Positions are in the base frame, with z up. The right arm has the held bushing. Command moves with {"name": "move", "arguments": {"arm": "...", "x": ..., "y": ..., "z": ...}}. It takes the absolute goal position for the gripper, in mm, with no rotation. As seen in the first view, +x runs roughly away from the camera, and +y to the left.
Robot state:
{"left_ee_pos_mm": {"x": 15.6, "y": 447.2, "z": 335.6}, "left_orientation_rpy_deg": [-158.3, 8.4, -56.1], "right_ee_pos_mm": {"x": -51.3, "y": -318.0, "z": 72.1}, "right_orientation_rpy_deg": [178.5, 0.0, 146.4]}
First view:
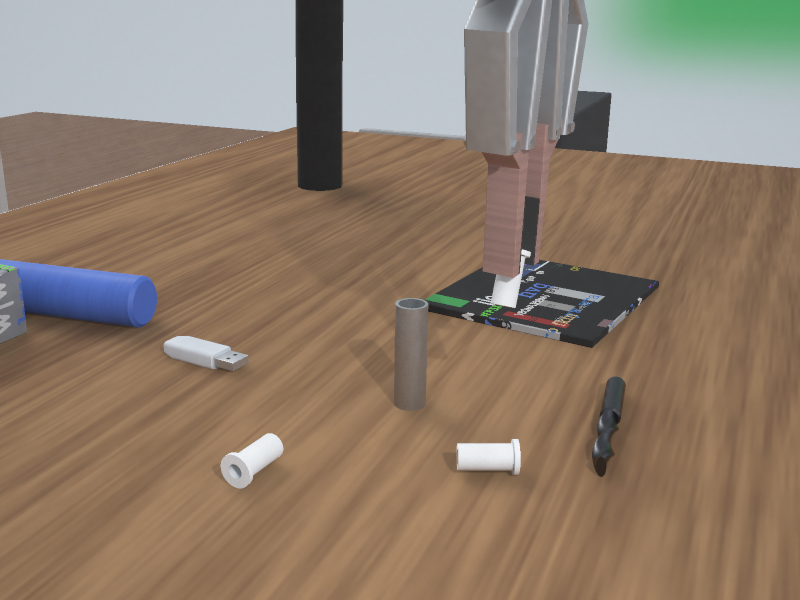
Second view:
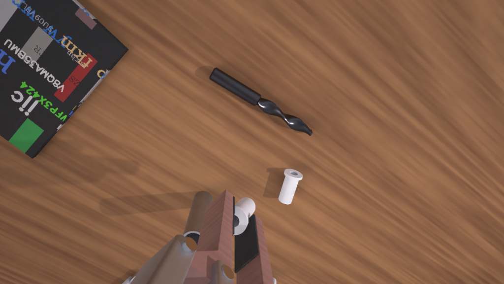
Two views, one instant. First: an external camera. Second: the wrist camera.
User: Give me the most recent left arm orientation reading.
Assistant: [-158.3, 8.4, -56.1]

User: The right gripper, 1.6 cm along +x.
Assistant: {"name": "move", "arguments": {"arm": "right", "x": -35.3, "y": -318.0, "z": 72.1}}
